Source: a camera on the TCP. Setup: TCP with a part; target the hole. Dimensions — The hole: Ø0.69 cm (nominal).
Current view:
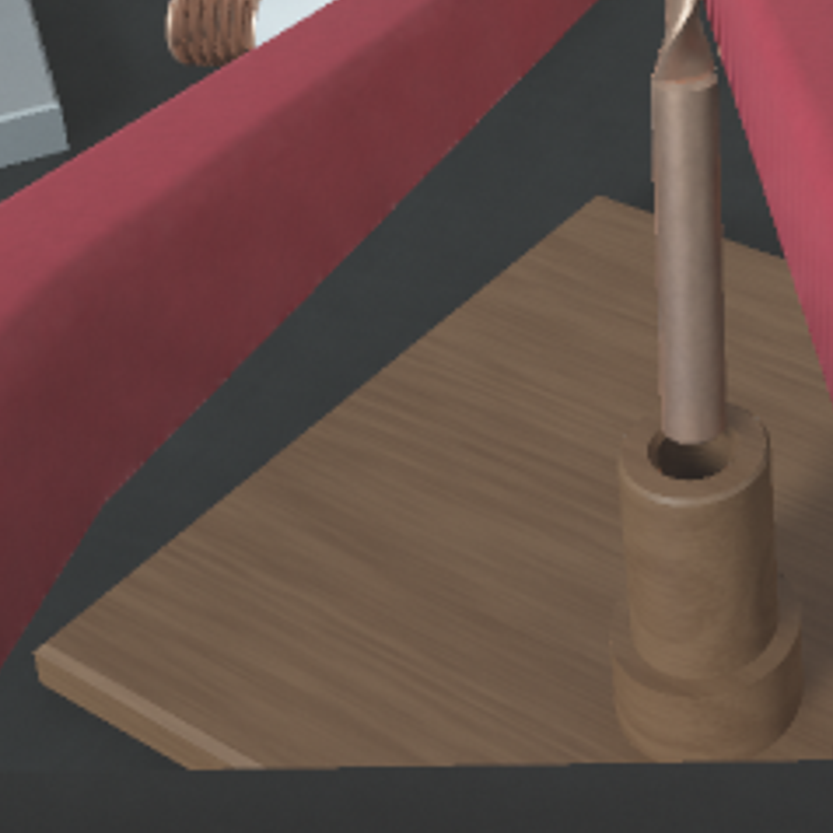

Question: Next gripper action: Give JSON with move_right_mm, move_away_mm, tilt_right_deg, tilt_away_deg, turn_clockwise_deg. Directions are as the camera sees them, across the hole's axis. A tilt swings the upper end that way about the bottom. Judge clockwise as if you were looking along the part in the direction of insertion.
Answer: {"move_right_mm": -0.1, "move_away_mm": -1.5, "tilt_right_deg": -2, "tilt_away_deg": -9, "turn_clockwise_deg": 0}

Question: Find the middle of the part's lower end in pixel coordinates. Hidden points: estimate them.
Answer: x=694, y=431

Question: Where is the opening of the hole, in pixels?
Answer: x=694, y=447

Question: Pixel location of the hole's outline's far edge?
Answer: x=692, y=421

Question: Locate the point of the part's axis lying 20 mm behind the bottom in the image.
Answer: x=688, y=223

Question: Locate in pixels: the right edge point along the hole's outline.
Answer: x=732, y=443

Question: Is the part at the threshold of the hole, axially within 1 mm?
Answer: yes

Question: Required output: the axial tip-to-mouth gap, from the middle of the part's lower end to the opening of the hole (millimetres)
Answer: 1 mm

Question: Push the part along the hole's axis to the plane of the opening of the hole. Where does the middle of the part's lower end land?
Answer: x=694, y=435
